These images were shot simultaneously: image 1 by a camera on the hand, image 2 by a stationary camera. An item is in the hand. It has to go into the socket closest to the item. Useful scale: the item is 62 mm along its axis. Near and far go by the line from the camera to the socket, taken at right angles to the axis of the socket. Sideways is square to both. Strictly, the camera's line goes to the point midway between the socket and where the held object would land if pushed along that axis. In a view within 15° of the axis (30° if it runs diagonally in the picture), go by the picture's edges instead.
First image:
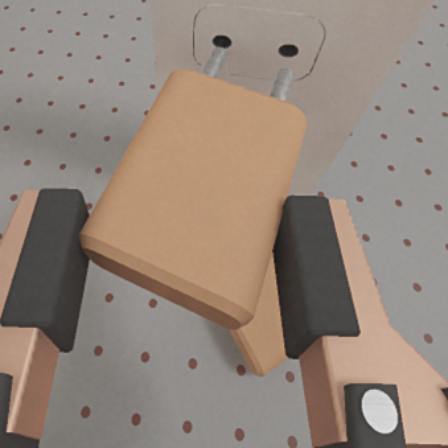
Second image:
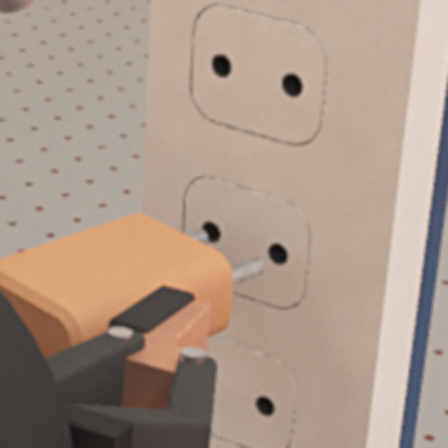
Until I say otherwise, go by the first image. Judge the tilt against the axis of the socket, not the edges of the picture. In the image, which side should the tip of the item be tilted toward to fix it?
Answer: Left

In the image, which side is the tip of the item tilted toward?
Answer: Right

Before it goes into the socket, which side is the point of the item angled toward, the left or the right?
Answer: It's angled toward the right.
